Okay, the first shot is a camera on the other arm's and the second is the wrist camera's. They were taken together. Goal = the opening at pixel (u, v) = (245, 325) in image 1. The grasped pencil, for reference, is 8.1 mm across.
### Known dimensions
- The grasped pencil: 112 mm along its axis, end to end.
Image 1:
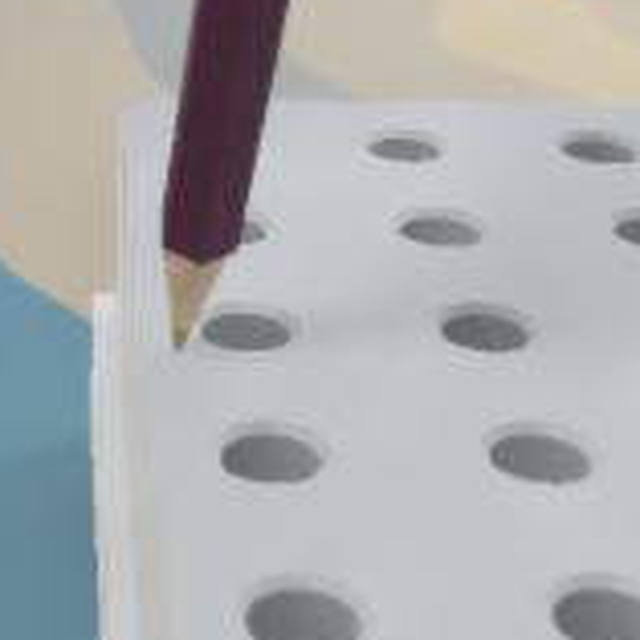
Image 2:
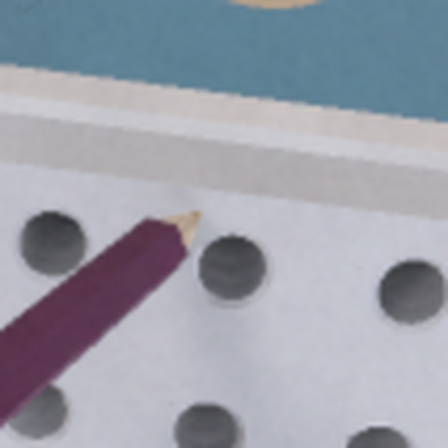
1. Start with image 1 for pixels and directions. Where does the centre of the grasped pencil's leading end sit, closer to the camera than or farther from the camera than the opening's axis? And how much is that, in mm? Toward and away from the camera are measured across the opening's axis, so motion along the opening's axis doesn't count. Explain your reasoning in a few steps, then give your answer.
Image 1: leading end at (177,348), opening at (245,325)
Image 2: leading end at (199,213), opening at (232,270)
Let g be the gap along the axis, d the offset away from image 1's camera, and s the offset to the right in image 1
s ≈ -6.6 mm
In image 1 it looks -2.7 mm out along the axis: 0.89 g + 0.45 d + 0.01 s = -2.7
In image 2 it looks -4.1 mm across the axis (right is positive): 0.96 d - 0.29 s = -4.1
Solving: g = 0.2 mm, d = -6.3 mm
Answer: Closer, 6.3 mm
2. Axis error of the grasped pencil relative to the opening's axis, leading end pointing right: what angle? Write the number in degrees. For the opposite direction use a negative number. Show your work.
Leading end at (177,348)
30 mm back along its center line: (222,106)
If it were straight, that would be at (191,50)
The difference has a component of 34.4 px right
At about 11.46 px/mm, that's 34.4 / 11.46 = 3.0 mm
Its tail end leans asin(3.0 / 30) = 6° that way, so its leading end points left
Answer: -6
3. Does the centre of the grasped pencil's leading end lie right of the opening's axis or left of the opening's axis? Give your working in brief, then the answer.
Leading end at (177,348), opening at (245,325)
Gap along the axis ≈ 0.3 mm
Pushed straight in, it lands at (177,351)
Its miss has a component of 66.2 px left
Scale that way ≈ 10.04 px/mm
Offset = 66.2 / 10.04 = 6.6 mm
Answer: Left
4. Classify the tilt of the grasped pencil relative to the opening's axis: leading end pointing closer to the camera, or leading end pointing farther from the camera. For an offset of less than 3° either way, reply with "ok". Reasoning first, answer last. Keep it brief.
If it were straight, the grasped pencil would be seen about 62° from end-on
It's seen about 44° from end-on
Its tail end leans 62 - 44 = 18° closer to the camera, so its leading end points farther from the camera
Answer: Farther
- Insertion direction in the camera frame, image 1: [-0.02, 0.84, 0.54]
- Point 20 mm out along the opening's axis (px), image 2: (234,319)
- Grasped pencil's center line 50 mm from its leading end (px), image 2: (40,345)
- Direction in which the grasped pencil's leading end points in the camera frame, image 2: [0.39, -0.41, 0.83]
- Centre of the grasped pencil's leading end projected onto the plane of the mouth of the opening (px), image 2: (199,213)
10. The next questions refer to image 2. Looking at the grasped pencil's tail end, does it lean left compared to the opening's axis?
Yes
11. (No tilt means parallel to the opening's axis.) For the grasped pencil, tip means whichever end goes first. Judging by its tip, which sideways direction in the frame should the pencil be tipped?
Left
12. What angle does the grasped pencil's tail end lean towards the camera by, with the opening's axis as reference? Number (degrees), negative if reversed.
-1
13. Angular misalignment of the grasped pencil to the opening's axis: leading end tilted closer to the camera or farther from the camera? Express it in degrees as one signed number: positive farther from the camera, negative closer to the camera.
-1
